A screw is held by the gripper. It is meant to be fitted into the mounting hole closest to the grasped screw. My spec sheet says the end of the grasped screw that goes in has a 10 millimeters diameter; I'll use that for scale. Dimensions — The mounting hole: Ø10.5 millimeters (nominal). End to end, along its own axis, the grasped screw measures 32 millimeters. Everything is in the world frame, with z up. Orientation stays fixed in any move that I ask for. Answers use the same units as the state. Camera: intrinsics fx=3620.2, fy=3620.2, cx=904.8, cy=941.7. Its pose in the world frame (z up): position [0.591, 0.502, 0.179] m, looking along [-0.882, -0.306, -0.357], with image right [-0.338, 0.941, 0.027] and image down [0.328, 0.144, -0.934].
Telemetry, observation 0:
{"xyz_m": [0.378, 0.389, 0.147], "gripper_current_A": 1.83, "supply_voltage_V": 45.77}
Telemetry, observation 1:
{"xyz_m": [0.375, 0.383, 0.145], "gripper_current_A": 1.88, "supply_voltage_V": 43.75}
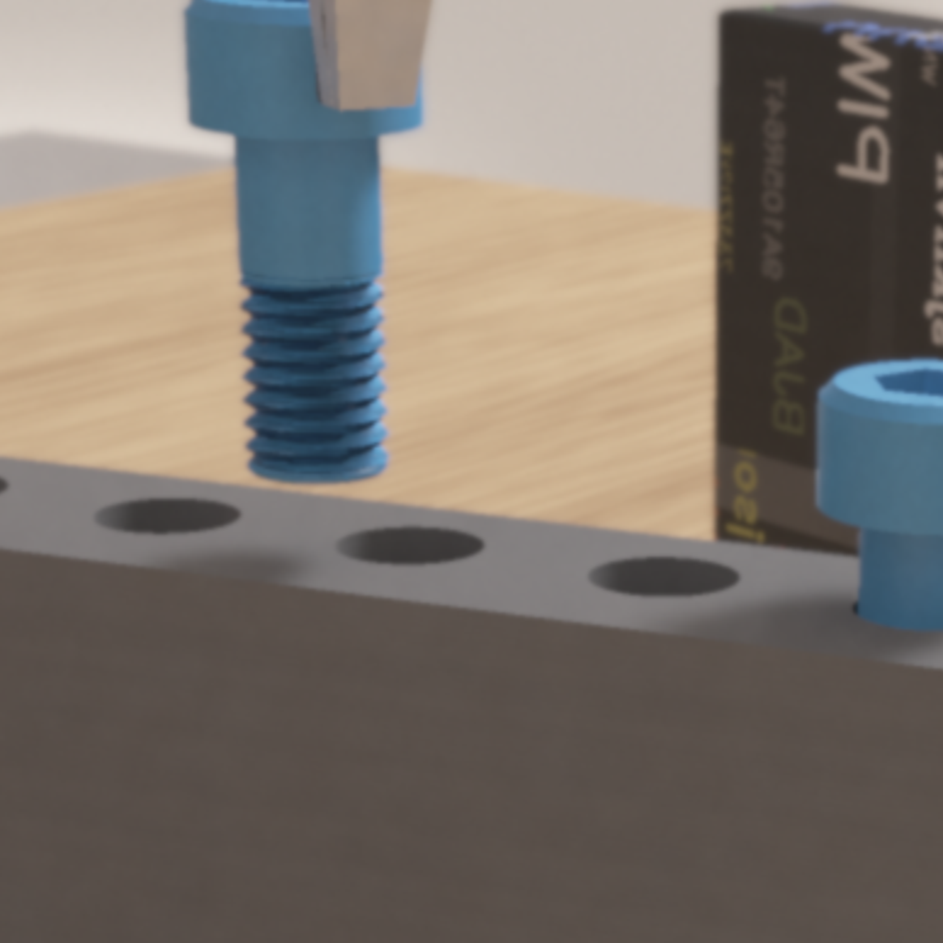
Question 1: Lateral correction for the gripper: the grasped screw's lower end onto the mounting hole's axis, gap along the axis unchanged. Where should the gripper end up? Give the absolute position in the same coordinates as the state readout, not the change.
[0.370, 0.387, 0.145]
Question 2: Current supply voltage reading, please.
43.75 V
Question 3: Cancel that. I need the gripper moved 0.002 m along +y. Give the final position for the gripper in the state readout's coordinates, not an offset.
[0.375, 0.385, 0.145]
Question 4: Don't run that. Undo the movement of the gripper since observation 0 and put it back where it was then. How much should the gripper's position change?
[0.003, 0.006, 0.002]
